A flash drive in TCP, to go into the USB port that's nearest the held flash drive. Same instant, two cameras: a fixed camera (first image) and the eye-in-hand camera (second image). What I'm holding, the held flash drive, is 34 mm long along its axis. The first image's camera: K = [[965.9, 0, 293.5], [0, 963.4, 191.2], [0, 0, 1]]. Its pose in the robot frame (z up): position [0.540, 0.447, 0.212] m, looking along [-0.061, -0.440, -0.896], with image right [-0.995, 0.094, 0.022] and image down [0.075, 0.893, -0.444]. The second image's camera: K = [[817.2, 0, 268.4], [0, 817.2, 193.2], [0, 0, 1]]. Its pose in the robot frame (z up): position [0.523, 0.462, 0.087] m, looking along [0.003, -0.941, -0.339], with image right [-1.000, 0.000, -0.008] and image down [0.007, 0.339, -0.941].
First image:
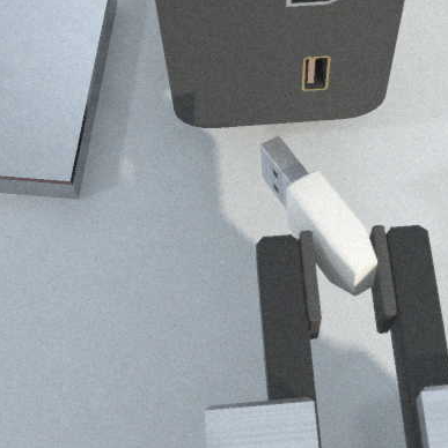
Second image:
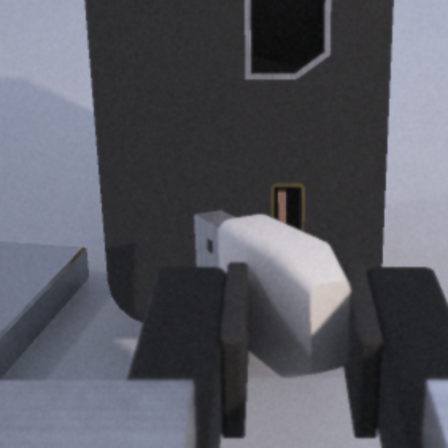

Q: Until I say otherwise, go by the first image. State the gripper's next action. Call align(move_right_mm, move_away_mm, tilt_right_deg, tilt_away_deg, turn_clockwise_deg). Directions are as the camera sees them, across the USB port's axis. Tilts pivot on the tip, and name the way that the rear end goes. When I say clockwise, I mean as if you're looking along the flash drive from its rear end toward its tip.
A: align(11.5, 4.7, -28, 5, 0)
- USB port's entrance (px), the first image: [315, 73]
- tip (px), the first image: [270, 156]
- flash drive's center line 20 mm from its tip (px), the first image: [324, 226]
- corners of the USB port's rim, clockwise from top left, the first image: [305, 58], [328, 57], [325, 88], [304, 89]
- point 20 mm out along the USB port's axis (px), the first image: [325, 153]
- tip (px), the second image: [209, 251]
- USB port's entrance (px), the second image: [287, 220]
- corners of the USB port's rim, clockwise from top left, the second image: [273, 186], [301, 186], [301, 252], [274, 252]
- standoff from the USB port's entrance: 22 mm
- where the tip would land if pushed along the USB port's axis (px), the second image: [218, 199]
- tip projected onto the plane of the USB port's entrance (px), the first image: [261, 67]
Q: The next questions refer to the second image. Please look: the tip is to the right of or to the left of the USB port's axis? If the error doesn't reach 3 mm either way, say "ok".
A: left
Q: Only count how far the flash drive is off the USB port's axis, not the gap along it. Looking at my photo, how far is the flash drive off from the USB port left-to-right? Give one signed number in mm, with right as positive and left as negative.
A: -12 mm
